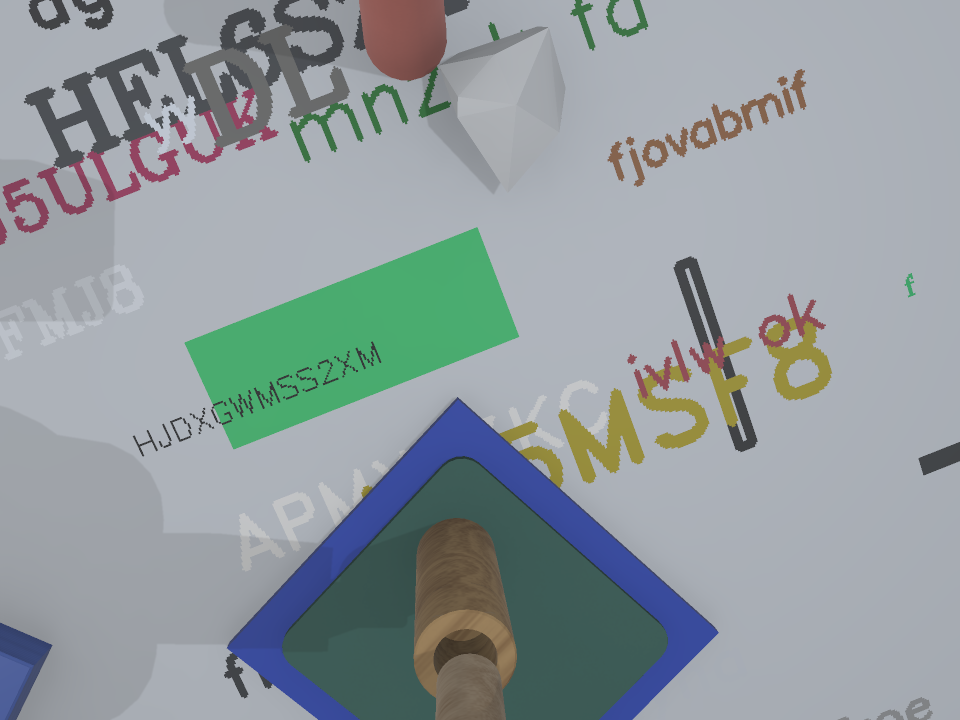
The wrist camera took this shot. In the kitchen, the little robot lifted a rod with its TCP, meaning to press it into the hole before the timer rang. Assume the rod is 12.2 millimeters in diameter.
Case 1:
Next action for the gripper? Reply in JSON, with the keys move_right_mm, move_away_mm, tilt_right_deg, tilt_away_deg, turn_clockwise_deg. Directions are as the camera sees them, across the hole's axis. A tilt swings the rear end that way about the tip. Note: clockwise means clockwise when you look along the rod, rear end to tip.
{"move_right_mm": -0.2, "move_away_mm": -2.1, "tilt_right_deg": 1, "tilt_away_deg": 1, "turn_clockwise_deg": 0}

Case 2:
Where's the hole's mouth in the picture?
[465, 659]

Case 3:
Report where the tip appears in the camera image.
[468, 680]

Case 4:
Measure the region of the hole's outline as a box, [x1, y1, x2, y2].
[433, 629, 497, 688]

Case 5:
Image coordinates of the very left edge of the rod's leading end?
[443, 682]

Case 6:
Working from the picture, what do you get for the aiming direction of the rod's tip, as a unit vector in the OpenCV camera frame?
[-0.04, -0.14, 0.99]

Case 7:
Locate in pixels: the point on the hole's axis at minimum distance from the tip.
[466, 670]

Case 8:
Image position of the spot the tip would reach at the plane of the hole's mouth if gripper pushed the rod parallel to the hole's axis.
[467, 669]
